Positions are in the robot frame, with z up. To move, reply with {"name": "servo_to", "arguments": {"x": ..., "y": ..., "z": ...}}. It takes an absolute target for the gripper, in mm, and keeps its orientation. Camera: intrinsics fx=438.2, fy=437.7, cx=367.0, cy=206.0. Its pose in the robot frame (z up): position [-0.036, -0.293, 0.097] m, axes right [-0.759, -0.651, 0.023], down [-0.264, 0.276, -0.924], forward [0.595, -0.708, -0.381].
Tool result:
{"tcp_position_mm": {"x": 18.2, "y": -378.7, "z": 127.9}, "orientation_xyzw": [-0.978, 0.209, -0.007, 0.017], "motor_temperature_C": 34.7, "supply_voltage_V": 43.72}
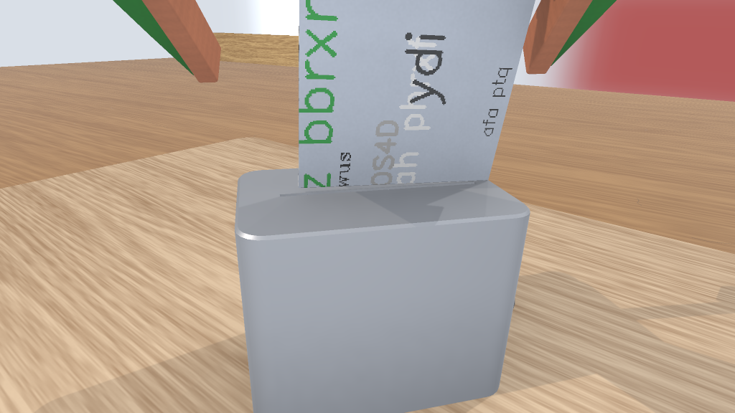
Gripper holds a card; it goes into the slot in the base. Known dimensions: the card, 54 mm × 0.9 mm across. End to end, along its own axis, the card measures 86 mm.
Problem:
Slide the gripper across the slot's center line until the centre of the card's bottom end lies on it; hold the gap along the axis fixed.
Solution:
{"name": "servo_to", "arguments": {"x": 19.8, "y": -374.3, "z": 127.9}}

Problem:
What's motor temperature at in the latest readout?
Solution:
34.7 C
